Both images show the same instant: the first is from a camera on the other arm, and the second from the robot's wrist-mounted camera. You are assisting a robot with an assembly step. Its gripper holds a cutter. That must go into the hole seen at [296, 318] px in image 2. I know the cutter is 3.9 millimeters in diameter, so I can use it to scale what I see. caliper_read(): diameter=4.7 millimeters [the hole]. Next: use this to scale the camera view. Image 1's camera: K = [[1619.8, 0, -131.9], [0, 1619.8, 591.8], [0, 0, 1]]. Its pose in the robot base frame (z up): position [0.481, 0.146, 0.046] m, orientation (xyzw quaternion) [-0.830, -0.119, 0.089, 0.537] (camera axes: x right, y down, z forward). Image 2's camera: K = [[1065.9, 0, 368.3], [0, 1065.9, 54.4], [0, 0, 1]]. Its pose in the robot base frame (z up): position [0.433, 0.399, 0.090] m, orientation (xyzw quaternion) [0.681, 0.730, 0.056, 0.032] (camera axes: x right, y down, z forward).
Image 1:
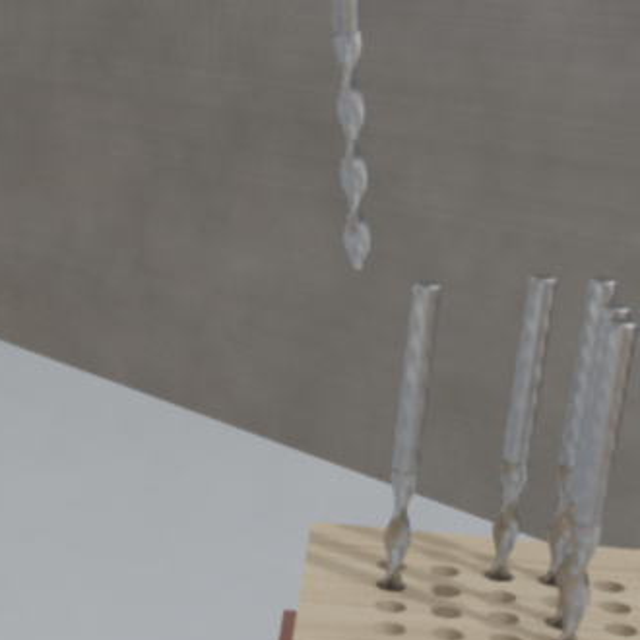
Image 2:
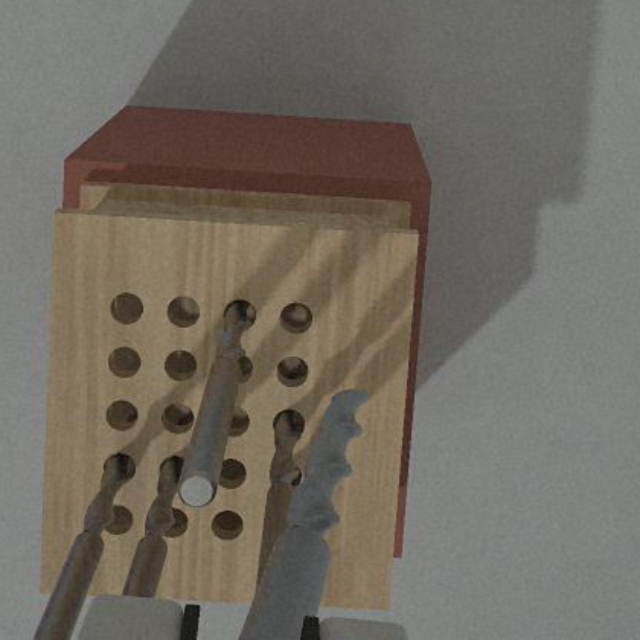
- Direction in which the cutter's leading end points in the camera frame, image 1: [0.18, 0.87, 0.46]
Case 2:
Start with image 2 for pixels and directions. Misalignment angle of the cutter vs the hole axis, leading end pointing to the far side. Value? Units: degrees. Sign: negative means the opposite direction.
8
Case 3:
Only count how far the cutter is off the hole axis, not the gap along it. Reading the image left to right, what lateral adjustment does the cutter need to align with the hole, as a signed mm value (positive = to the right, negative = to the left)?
-6.8 mm
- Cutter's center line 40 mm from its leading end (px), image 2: (290, 592)
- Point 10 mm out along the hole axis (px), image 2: (293, 346)
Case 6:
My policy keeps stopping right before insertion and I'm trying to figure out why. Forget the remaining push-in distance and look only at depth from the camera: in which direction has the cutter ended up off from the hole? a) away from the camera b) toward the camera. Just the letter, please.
b
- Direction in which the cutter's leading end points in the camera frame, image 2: [0.08, 0.02, 1.00]
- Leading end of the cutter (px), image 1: (358, 265)
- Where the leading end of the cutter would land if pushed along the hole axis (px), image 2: (346, 253)
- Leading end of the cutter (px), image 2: (350, 398)
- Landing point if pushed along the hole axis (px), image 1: (328, 544)
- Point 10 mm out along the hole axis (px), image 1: (398, 507)
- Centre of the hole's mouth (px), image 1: (391, 566)
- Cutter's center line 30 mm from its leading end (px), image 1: (348, 65)
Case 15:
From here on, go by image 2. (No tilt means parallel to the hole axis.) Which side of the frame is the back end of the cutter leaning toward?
Left
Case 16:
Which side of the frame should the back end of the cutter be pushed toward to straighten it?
Right
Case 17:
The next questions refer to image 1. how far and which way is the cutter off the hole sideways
10.1 mm left
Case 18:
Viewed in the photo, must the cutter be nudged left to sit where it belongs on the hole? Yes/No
No
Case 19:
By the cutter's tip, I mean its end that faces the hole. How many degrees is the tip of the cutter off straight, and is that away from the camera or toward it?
7°, away from the camera
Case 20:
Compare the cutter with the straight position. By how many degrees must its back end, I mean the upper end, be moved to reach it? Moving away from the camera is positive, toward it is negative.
+7°
